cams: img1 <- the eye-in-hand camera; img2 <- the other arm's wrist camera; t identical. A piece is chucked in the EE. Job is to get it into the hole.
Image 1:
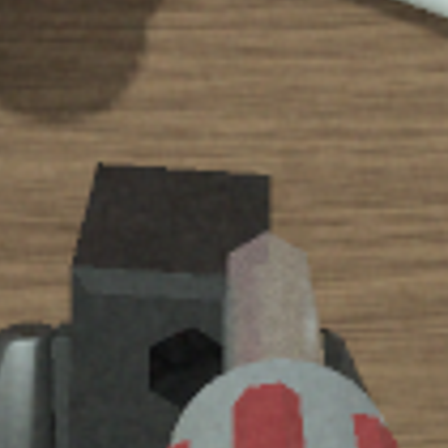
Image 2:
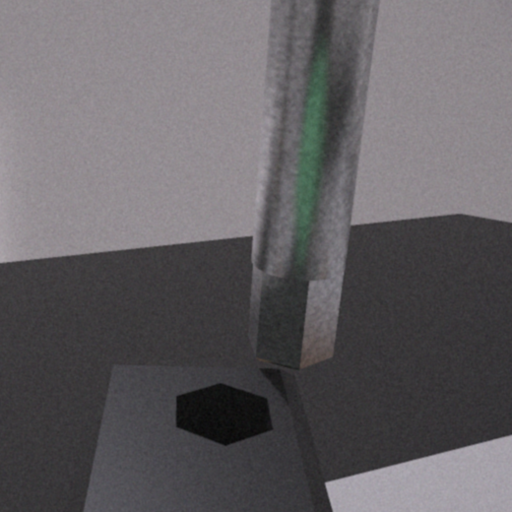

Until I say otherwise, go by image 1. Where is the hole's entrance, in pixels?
(190, 370)

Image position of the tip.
(267, 273)

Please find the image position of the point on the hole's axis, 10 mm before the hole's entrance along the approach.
(187, 408)

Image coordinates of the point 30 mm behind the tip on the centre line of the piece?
(275, 389)

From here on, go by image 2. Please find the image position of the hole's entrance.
(222, 412)

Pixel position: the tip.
(288, 350)

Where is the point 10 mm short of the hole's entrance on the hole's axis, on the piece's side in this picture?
(227, 312)

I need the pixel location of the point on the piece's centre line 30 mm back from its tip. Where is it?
(319, 52)

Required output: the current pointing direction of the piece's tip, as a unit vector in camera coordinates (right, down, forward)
[-0.01, 0.93, 0.37]

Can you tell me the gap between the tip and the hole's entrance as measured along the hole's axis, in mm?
0 mm

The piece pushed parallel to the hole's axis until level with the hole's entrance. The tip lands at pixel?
(288, 352)

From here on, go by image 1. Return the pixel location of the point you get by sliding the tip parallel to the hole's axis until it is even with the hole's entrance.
(267, 272)

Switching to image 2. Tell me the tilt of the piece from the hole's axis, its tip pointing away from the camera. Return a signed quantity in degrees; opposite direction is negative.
0

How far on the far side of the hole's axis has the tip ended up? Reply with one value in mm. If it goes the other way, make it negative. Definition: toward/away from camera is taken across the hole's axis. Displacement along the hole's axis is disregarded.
+12

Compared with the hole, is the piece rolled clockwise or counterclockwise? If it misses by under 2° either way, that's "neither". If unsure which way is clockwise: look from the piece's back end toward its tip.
Counterclockwise

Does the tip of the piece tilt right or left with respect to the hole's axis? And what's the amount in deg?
Left, 1°

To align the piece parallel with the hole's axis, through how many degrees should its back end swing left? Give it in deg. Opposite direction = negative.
+1

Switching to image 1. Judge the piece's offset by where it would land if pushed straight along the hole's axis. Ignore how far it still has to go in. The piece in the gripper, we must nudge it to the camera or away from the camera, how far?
Away from the camera, 11 mm.
